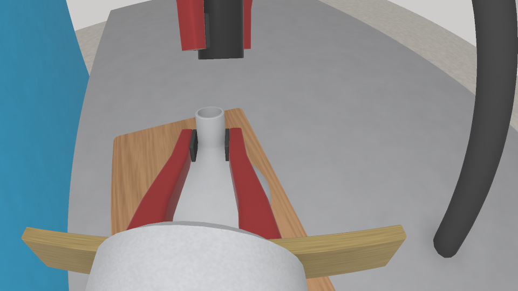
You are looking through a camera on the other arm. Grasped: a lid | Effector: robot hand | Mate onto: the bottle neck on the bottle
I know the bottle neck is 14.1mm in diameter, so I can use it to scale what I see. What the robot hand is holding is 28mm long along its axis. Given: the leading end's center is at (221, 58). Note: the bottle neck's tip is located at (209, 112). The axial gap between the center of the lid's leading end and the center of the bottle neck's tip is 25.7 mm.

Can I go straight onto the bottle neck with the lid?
Not yet. Tilt the lid's rear end 13.1° toward the camera, pivoting on its leading end. Move the lid 6.5 mm left. Then slide it straight on.
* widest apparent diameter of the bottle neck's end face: 29 px
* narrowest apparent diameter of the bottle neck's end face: 12 px
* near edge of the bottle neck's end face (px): (209, 118)
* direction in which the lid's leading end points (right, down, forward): [0.01, 0.95, 0.32]
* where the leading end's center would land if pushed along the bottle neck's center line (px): (223, 111)
